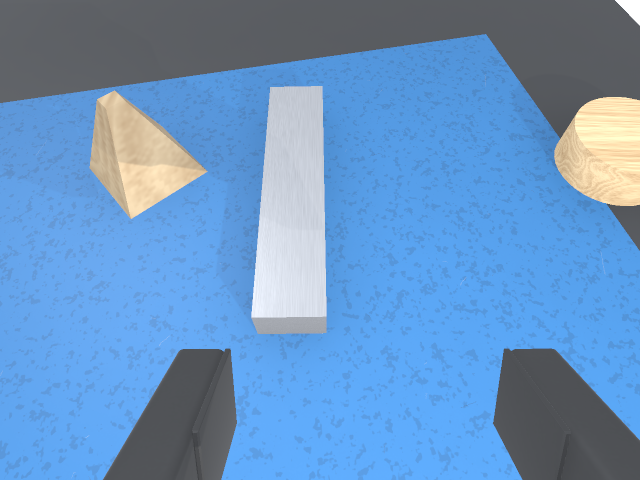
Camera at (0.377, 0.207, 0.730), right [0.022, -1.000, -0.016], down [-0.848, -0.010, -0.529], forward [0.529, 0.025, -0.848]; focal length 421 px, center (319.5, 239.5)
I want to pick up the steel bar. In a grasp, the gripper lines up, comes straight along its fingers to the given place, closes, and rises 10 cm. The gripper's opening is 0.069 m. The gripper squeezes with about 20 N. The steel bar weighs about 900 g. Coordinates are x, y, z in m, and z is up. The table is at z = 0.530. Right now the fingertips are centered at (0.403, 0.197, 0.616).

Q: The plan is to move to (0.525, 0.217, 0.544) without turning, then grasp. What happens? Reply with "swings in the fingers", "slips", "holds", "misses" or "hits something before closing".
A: holds
